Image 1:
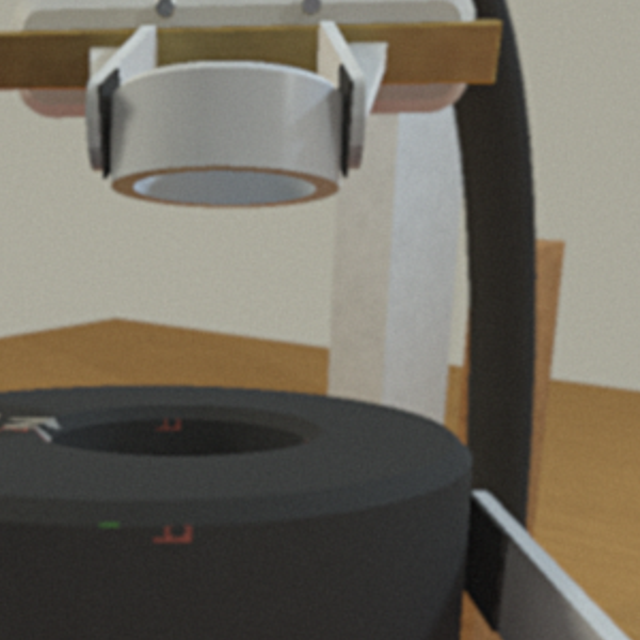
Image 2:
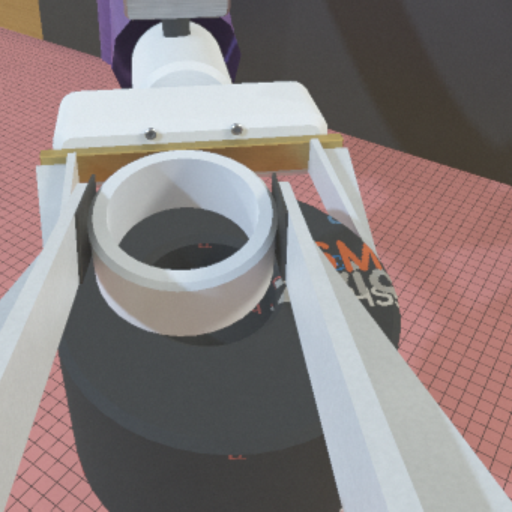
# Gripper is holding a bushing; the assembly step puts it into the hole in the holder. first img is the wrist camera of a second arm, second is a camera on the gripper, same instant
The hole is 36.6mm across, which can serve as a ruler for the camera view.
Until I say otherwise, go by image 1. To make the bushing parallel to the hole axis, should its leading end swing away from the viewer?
yes
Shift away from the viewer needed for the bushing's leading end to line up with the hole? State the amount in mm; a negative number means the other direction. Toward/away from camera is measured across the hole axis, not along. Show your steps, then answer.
Image 1: leading end at (224, 189), hole at (177, 426)
Image 2: leading end at (184, 258), hole at (208, 285)
Let g be the gap along the axis, d the offset away from image 1's camera, and s the offset to the right in image 1
s ≈ 6.7 mm
In image 1 it looks 38.0 mm out along the axis: 0.98 g + 0.18 d = 38.0
In image 2 it looks 5.3 mm out along the axis: 0.69 g - 0.72 d - 0.05 s = 5.3
Solving: g = 34.2 mm, d = 24.9 mm
Answer: -24.9
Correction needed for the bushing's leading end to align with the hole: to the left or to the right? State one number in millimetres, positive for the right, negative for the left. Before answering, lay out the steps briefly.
Leading end at (224, 189), hole at (177, 426)
Gap along the axis ≈ 34.2 mm
Pushed straight in, it lands at (221, 401)
Its miss has a component of 43.3 px to the right
Scale that way ≈ 6.48 px/mm
Offset = 43.3 / 6.48 = 6.7 mm
Answer: -6.7
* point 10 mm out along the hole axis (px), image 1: (178, 356)
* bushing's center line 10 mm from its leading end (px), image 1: (225, 125)
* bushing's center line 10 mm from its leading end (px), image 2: (183, 226)
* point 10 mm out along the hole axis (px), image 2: (208, 257)
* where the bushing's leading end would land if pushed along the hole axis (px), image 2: (186, 364)
